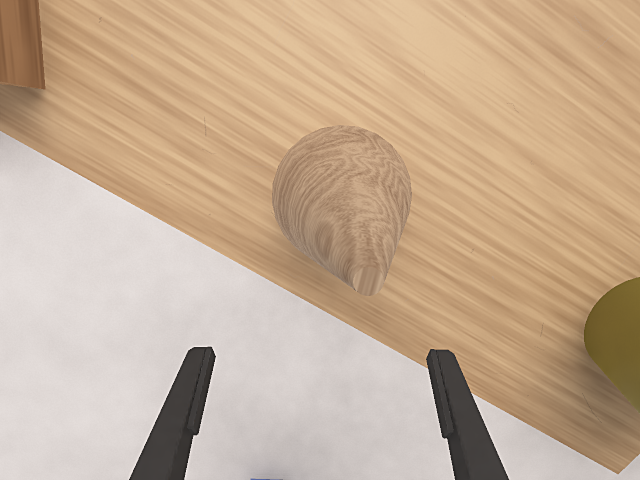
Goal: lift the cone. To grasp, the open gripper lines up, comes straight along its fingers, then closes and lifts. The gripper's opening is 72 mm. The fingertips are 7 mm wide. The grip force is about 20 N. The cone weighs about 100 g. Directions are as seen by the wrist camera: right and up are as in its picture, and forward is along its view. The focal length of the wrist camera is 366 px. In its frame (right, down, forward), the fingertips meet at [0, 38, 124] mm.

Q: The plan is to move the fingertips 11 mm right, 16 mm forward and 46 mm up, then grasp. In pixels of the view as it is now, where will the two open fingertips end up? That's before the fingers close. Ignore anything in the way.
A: [255, 218] and [445, 219]

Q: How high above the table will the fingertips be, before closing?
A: 53 mm

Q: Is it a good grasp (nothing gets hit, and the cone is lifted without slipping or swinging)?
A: Yes.

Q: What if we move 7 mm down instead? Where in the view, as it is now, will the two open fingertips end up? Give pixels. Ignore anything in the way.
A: [214, 370] and [427, 373]

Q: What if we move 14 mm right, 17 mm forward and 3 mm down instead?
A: [264, 345] and [451, 347]

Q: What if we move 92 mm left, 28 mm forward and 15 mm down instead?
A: [13, 367] and [186, 369]
